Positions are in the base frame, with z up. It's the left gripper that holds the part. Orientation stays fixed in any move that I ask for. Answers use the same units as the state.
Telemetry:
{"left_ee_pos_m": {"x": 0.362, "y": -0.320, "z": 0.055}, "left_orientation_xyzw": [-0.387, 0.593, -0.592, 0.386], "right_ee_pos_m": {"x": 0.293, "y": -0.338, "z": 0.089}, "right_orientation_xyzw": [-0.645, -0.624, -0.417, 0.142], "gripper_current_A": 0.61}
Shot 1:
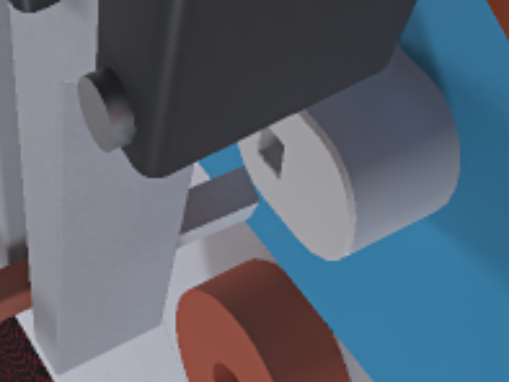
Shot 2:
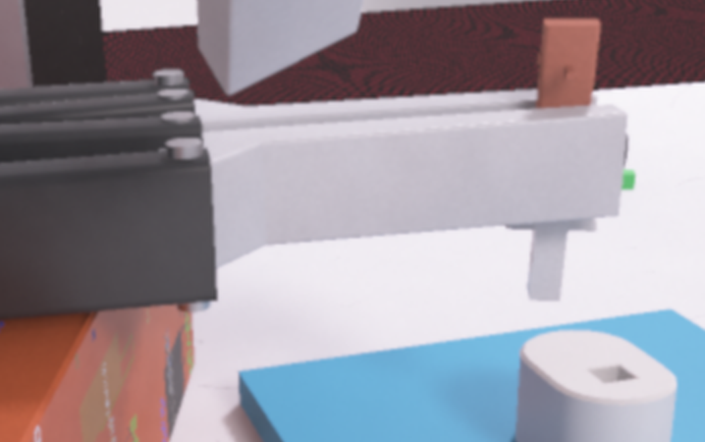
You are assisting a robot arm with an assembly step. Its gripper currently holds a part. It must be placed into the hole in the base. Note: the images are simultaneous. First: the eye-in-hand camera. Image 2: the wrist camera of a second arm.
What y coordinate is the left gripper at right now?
-0.320 m
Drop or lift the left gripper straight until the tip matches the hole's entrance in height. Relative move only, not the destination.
{"x": 0.000, "y": 0.000, "z": -0.010}
